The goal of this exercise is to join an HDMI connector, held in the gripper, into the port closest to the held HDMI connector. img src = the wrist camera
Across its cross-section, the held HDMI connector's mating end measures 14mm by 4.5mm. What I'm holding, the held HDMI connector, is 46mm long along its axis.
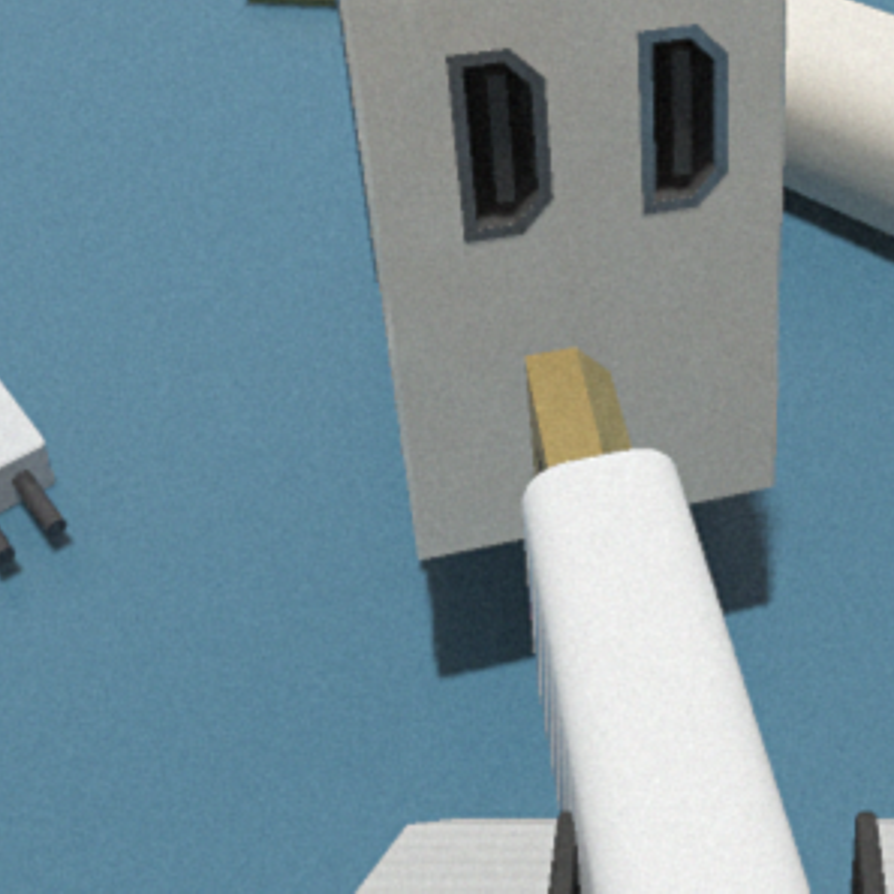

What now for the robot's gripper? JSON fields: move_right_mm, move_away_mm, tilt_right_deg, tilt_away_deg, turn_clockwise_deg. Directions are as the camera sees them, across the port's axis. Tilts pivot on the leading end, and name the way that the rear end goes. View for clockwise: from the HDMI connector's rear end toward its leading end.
{"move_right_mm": 0.0, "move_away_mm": 0.1, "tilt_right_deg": 0, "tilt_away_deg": 0, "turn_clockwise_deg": 0}

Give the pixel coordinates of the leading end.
[572, 443]

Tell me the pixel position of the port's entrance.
[502, 146]

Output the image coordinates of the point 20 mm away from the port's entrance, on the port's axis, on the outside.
[543, 320]

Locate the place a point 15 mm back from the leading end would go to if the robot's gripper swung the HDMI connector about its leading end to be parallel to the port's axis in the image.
[627, 677]

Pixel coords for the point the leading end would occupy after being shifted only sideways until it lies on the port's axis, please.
[572, 444]

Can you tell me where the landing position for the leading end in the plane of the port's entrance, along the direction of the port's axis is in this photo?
[502, 145]
